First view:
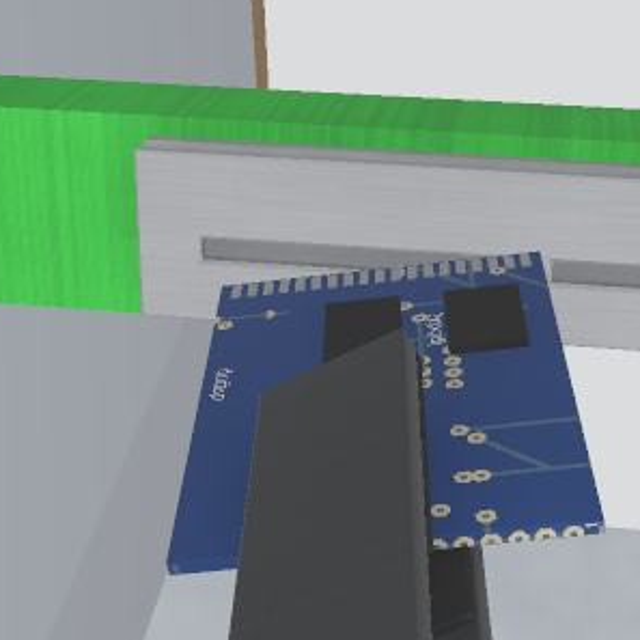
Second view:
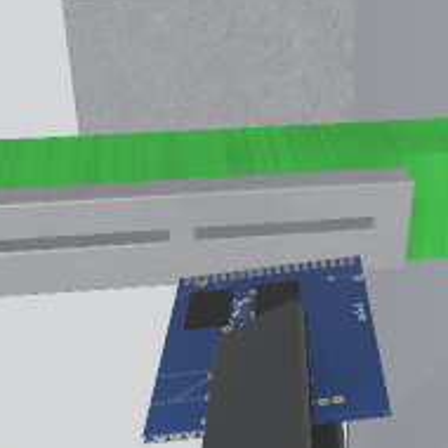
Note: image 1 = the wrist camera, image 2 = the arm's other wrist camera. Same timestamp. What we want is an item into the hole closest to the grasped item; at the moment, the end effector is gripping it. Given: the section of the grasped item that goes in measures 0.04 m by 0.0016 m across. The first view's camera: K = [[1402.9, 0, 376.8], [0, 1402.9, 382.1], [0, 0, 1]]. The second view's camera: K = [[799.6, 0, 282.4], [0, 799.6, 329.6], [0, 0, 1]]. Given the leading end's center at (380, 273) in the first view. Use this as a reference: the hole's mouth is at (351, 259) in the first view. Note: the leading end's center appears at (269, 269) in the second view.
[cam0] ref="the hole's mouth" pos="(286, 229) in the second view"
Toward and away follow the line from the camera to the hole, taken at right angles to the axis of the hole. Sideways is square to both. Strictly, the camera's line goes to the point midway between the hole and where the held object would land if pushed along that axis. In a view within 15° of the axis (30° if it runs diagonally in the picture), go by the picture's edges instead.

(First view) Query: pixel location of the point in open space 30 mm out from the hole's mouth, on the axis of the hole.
(314, 343)

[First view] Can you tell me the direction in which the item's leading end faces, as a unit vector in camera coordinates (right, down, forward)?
[0.00, -0.51, 0.86]

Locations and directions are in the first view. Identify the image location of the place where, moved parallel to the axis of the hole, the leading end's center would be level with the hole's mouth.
(392, 243)

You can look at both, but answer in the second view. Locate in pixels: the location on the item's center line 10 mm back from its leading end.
(269, 291)

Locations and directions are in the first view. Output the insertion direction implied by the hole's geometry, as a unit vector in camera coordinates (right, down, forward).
[0.13, -0.40, 0.91]

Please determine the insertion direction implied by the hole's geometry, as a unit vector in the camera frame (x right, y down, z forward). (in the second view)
[-0.14, -0.60, 0.79]

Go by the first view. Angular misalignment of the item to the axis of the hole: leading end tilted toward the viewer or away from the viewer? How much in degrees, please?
4° toward

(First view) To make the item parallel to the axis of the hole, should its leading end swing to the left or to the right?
Right

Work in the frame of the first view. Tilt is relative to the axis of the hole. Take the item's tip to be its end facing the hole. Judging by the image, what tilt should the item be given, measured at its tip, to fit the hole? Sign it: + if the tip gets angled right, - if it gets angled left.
9°

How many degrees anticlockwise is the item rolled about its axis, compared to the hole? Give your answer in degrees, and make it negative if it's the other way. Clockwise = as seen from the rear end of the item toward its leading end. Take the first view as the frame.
8

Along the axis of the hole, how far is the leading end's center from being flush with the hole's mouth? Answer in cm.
1.22 cm

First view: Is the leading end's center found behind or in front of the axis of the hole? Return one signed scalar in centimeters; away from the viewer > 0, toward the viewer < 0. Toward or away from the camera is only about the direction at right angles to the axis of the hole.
-0.44

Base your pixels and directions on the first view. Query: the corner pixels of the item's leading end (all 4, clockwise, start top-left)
(223, 285), (538, 250), (539, 262), (225, 296)

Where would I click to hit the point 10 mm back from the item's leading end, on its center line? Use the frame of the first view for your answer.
(381, 310)

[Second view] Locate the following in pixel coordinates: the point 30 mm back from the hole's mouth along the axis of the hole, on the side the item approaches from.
(307, 304)

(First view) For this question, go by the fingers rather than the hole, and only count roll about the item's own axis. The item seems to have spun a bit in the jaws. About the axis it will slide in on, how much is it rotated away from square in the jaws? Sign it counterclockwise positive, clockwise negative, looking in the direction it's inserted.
-21°

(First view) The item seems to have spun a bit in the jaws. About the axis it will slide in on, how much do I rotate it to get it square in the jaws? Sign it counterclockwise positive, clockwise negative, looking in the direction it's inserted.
21°

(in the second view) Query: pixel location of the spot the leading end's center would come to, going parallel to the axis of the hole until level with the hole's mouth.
(263, 241)

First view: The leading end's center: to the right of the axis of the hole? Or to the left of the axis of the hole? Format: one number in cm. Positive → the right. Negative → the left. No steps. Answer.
0.42

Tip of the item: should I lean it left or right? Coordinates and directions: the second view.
Left.

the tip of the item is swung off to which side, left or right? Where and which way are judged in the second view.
right
